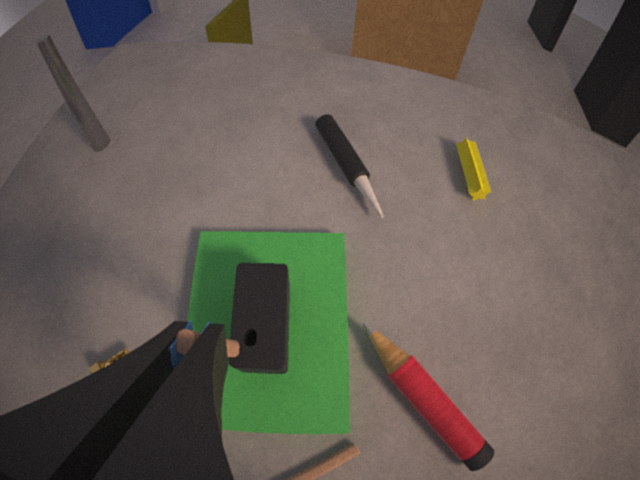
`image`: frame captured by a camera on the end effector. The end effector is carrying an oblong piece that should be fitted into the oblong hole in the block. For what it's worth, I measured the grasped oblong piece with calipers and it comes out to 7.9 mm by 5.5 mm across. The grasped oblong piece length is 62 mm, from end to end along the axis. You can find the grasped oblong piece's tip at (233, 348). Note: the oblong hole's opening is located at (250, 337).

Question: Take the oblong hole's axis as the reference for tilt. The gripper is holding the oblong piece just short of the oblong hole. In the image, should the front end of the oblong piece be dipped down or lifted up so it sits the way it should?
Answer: down

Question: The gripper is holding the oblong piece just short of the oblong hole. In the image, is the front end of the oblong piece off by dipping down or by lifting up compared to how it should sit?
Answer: up

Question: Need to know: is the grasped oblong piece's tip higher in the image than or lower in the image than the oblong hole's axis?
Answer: lower

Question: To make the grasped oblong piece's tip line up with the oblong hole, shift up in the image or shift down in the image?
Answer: up
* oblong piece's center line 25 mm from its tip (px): (218, 346)
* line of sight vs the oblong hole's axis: 14°
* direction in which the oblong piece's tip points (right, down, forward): [0.00, 0.35, 0.94]

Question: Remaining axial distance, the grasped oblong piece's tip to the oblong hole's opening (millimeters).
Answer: Can't tell exactly from nearly end-on: probably 1 to 18 mm. A side view would settle it.
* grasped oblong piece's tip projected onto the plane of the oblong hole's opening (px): (236, 350)
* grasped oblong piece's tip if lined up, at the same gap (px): (247, 334)
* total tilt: 8°
